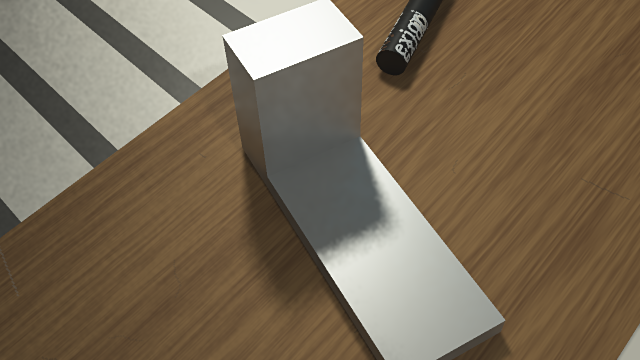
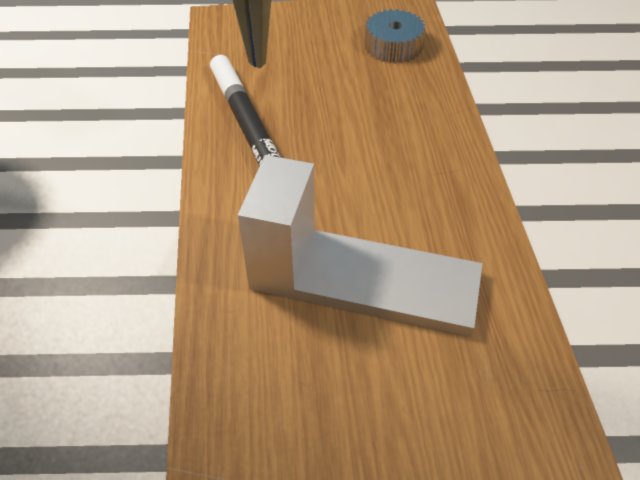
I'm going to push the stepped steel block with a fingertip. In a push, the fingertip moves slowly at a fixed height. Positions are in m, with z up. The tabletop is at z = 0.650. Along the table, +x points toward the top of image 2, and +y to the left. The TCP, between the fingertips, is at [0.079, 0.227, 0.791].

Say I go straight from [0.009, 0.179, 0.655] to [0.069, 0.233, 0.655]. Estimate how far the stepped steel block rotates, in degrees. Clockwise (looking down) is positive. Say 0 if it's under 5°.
33

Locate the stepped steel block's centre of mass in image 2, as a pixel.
[318, 246]
